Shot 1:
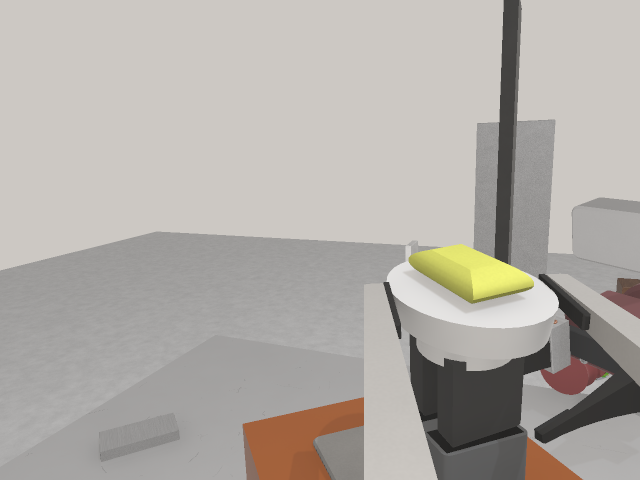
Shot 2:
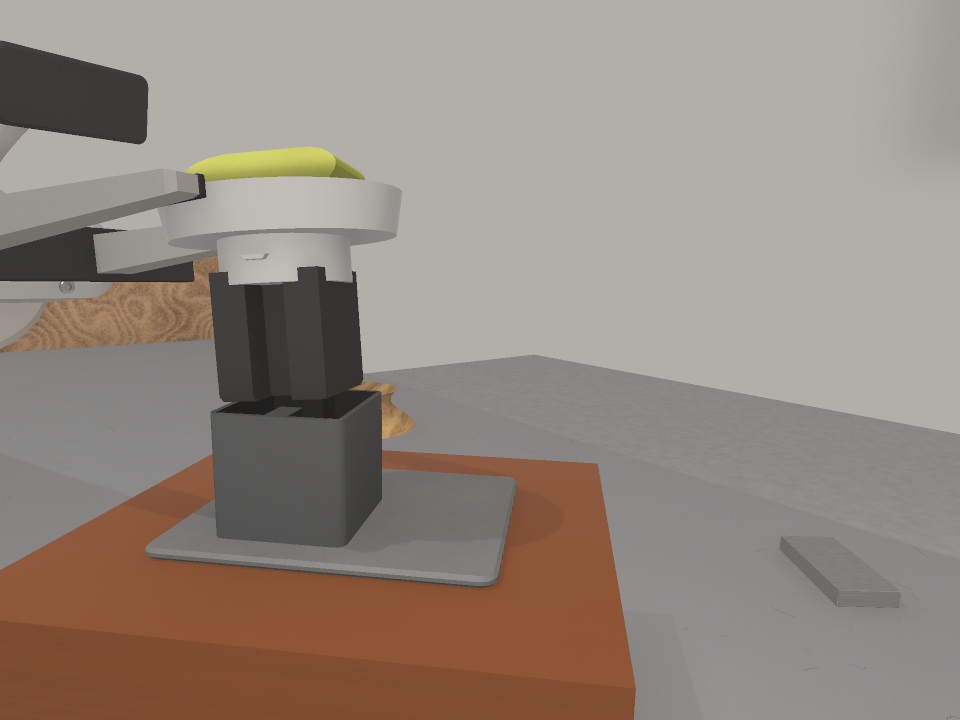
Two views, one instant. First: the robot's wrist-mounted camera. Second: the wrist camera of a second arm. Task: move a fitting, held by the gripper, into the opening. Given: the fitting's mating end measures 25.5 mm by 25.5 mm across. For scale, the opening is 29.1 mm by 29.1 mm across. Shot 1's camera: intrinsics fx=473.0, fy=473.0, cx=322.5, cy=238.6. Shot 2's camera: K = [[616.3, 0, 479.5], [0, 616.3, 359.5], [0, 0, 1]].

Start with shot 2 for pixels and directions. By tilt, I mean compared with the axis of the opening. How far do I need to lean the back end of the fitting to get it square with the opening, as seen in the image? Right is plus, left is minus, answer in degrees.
2.7°

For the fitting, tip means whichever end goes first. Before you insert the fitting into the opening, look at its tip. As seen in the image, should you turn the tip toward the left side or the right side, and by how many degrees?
The left side, 2.7 degrees

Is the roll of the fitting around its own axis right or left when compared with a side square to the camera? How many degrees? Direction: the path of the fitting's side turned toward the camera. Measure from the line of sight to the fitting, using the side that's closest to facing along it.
left, 24.7°

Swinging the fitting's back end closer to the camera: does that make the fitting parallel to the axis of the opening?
yes

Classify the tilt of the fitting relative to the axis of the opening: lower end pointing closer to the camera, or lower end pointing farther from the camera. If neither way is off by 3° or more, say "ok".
closer

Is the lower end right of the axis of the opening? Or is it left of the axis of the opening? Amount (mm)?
left, 1 mm

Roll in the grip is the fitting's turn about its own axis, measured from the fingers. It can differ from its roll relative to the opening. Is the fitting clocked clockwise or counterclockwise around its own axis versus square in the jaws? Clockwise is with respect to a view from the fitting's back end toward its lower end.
counterclockwise
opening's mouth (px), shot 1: (459, 418)
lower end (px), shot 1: (462, 413)
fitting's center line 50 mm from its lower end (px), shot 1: (465, 276)
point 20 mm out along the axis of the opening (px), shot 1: (460, 363)
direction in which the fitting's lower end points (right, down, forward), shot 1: [0.07, 0.95, 0.29]
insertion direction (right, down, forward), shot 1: [0.04, 0.98, 0.20]
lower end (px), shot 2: (296, 392)
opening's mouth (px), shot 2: (302, 401)
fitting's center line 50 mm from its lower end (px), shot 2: (280, 185)
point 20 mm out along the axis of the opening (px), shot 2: (300, 320)
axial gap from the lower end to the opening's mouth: 2 mm
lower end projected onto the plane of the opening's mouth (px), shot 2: (297, 401)
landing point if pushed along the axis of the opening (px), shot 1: (462, 419)
